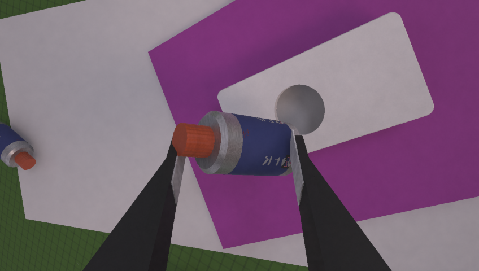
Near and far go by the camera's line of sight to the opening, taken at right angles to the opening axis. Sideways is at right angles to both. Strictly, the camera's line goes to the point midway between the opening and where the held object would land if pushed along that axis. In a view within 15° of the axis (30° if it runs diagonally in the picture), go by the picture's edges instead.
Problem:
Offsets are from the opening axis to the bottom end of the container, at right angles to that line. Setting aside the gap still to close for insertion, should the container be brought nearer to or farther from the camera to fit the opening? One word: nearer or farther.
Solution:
nearer
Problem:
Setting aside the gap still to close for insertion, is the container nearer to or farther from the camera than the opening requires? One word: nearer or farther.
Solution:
farther
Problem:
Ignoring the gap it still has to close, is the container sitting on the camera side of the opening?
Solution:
No
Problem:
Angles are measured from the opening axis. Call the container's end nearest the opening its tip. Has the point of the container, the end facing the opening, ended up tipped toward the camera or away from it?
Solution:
Toward the camera
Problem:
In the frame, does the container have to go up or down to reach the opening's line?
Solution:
It has to go up in the frame.
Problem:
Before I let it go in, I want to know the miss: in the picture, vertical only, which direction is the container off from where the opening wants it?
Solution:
Down
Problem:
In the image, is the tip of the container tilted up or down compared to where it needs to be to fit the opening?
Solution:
down
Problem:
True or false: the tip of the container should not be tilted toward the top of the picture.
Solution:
False
